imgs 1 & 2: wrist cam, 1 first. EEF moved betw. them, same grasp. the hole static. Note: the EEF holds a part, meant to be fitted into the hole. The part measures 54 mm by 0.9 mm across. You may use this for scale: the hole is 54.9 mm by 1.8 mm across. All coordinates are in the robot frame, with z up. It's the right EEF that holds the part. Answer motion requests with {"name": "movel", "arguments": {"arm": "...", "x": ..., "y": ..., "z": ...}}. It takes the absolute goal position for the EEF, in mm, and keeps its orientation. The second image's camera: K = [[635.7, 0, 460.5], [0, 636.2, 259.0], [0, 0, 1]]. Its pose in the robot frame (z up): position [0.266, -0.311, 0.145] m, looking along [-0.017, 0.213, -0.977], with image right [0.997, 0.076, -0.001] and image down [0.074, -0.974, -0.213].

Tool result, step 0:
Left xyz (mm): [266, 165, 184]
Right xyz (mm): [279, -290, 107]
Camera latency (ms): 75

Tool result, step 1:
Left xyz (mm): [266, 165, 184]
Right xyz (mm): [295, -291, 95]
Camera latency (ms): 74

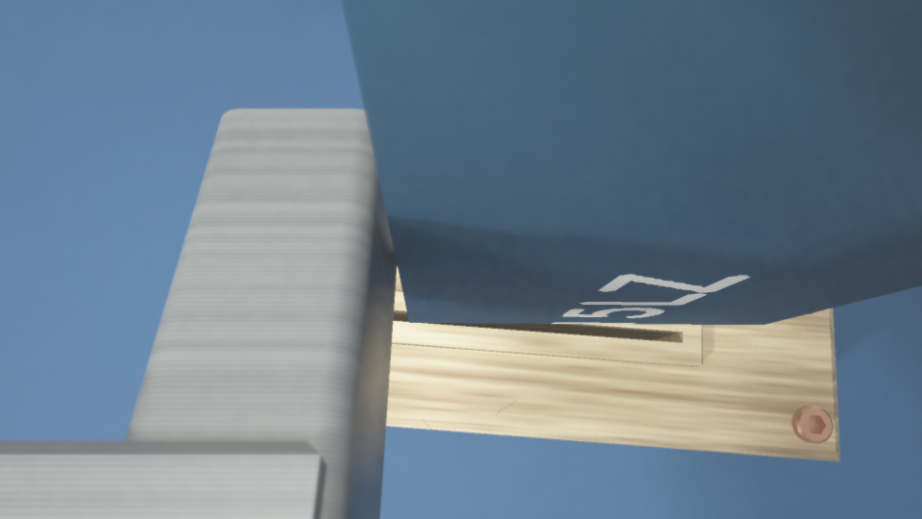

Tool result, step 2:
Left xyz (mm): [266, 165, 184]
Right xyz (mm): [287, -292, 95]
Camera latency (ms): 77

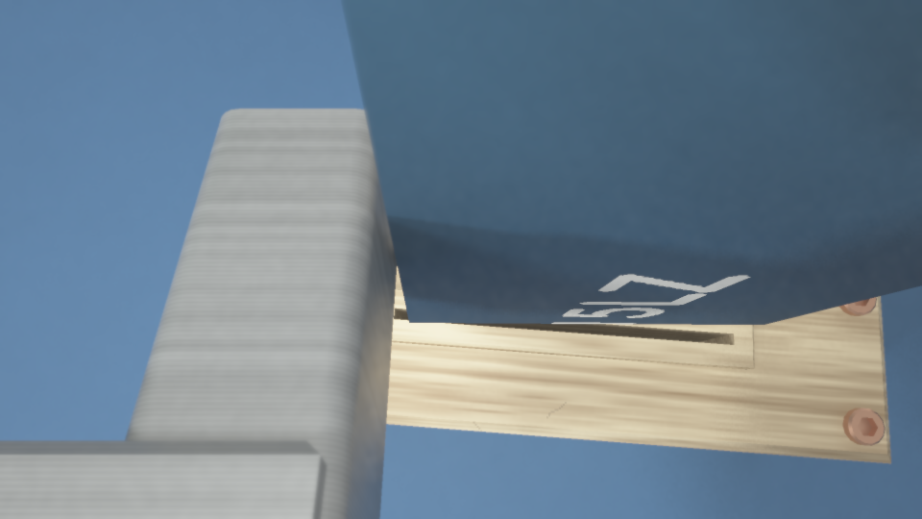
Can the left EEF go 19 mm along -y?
{"name": "movel", "arguments": {"arm": "left", "x": 266, "y": 146, "z": 184}}
